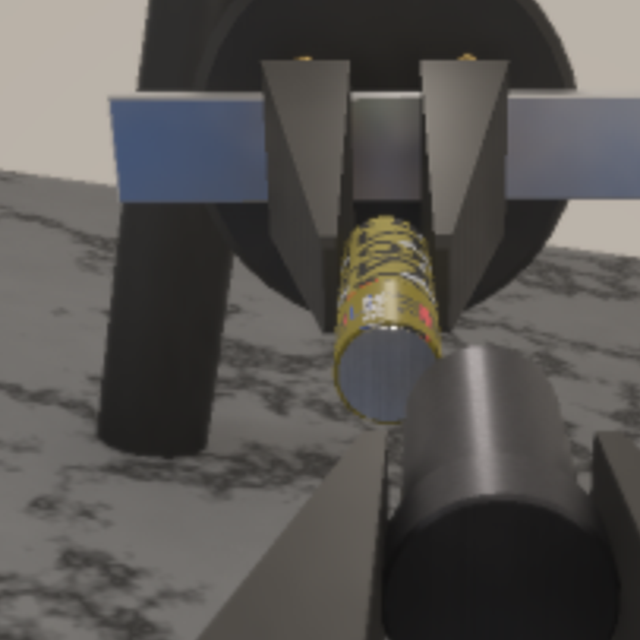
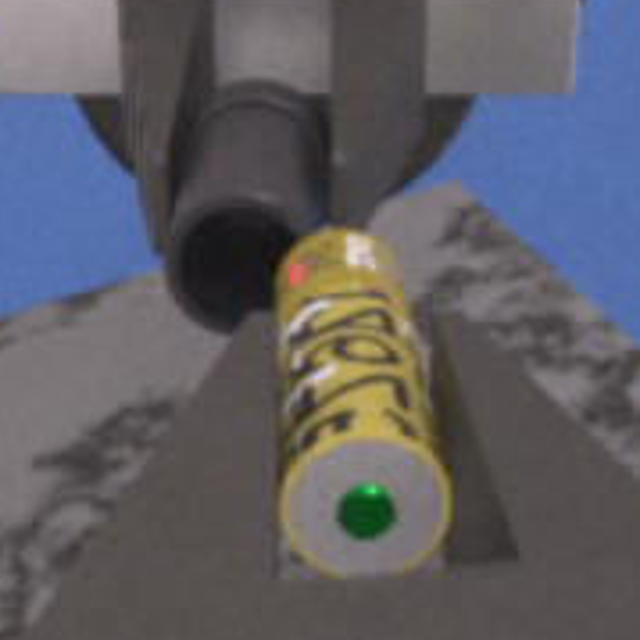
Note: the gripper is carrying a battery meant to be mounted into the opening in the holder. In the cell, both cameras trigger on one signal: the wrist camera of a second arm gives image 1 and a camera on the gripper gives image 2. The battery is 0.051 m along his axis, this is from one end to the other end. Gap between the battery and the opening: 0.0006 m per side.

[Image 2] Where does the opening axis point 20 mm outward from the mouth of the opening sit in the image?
(232, 338)
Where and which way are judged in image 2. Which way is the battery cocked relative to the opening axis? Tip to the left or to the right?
Left
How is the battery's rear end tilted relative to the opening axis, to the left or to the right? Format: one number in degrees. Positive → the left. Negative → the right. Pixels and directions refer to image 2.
-2
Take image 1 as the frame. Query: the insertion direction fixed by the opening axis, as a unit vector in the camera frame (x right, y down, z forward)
[0.00, 0.42, -0.91]
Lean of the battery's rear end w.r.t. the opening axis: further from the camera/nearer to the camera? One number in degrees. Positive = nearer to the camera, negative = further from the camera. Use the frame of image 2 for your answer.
2
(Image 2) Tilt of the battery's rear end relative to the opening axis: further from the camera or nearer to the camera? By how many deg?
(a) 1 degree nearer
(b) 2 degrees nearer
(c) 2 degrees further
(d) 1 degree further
b
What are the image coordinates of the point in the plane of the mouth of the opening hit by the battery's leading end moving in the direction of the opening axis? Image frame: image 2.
(339, 253)
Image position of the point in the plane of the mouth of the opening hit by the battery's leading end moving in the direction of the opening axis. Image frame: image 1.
(386, 405)
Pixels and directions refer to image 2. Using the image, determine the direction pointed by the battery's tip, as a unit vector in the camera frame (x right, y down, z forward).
[-0.01, -0.40, 0.92]
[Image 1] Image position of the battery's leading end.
(388, 374)
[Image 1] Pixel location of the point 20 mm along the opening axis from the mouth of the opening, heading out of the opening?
(477, 365)
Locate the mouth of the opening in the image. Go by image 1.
(482, 420)
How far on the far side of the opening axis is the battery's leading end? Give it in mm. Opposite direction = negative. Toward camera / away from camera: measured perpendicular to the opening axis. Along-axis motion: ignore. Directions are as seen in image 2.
-3
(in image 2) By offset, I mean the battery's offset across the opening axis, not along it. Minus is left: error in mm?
12 mm
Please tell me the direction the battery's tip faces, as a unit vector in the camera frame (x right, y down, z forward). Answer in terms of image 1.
[0.04, 0.45, -0.89]
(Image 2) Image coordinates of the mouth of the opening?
(241, 267)
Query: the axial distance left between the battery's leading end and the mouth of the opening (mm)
11
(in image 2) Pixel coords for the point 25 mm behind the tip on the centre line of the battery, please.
(350, 381)
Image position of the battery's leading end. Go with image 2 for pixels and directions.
(339, 288)
